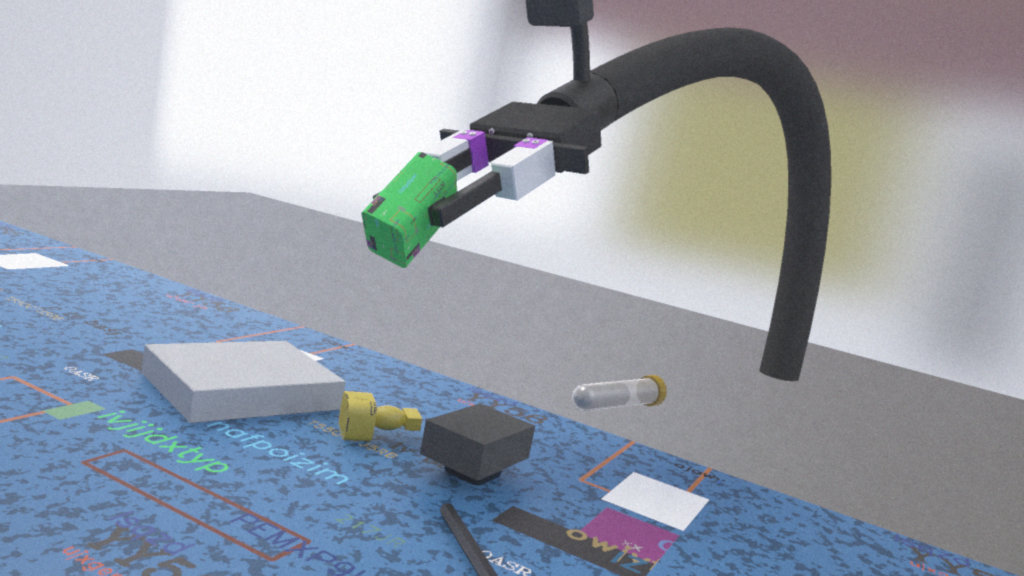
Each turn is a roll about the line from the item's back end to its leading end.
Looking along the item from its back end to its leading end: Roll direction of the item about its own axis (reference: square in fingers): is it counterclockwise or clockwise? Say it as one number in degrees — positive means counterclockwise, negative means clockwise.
21
